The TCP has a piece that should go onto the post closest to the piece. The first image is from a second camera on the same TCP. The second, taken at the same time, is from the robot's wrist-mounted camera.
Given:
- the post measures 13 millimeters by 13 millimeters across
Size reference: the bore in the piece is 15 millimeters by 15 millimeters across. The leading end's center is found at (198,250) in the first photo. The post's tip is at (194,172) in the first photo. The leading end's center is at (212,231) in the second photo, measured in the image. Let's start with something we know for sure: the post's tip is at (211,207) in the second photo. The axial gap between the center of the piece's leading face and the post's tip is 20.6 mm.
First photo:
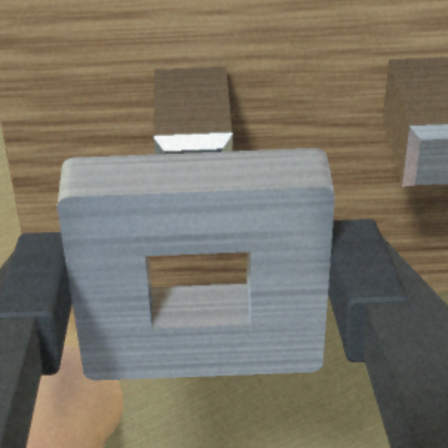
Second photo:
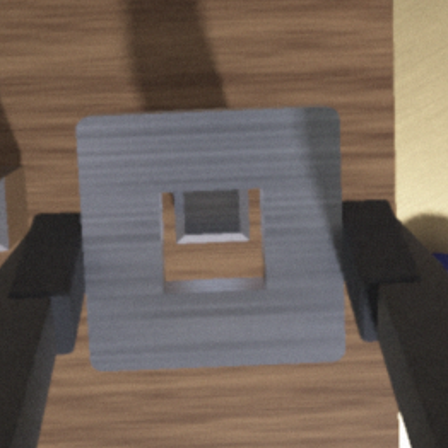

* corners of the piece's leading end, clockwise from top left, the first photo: (60,157), (327,146), (315,330), (87,339)
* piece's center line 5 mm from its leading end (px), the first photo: (199,272)
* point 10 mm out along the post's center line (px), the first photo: (195,210)
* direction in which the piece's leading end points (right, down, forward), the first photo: [-0.02, -0.65, 0.76]
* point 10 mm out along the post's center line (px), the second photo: (212,215)
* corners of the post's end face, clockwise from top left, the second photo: (182,180), (238,178), (240,233), (185,235)
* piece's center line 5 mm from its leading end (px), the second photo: (212,236)
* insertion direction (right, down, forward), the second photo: [0.00, -0.14, 0.99]
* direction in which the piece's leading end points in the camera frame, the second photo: [-0.01, -0.14, 0.99]
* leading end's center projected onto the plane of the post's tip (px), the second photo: (211,211)
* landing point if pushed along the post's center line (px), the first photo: (194,168)
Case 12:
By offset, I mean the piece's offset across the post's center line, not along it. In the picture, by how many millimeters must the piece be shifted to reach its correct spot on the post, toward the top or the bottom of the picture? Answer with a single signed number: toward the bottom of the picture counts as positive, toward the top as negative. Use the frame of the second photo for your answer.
-0.8 mm
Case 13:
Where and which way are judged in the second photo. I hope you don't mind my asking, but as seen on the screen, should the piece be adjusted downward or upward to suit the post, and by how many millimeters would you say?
Upward, 0.8 mm
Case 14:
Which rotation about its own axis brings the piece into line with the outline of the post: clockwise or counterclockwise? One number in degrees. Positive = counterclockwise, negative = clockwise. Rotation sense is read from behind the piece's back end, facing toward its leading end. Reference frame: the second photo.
0
